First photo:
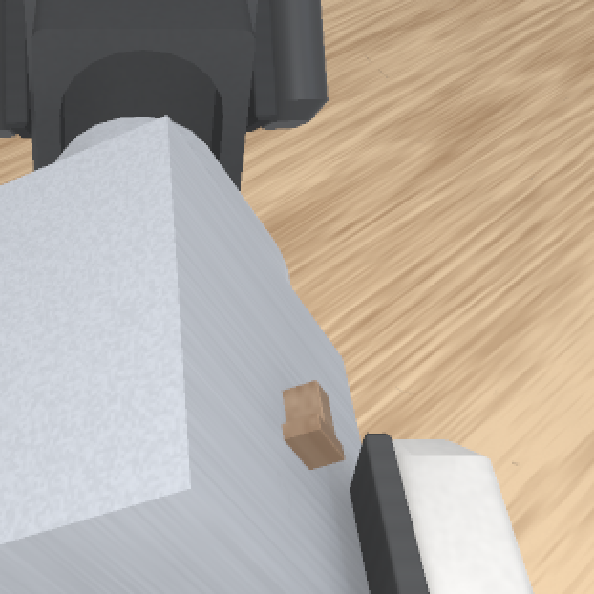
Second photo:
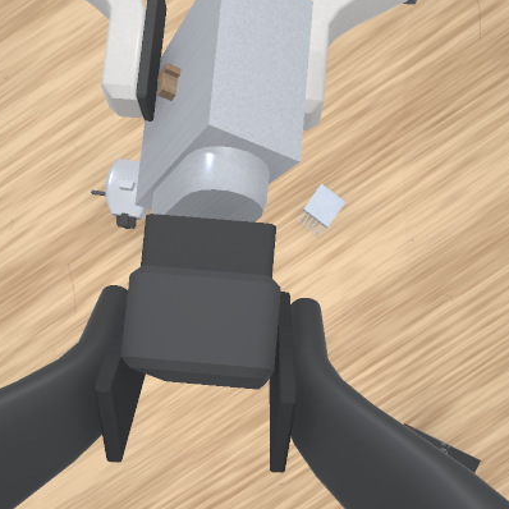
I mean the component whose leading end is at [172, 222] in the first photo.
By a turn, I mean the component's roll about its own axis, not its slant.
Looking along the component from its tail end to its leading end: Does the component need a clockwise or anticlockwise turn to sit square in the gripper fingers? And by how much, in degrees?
30 degrees clockwise

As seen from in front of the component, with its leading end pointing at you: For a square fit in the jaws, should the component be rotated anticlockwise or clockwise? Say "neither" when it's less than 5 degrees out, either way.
Anticlockwise

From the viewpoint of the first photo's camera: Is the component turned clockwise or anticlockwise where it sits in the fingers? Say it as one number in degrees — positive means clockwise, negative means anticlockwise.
-30
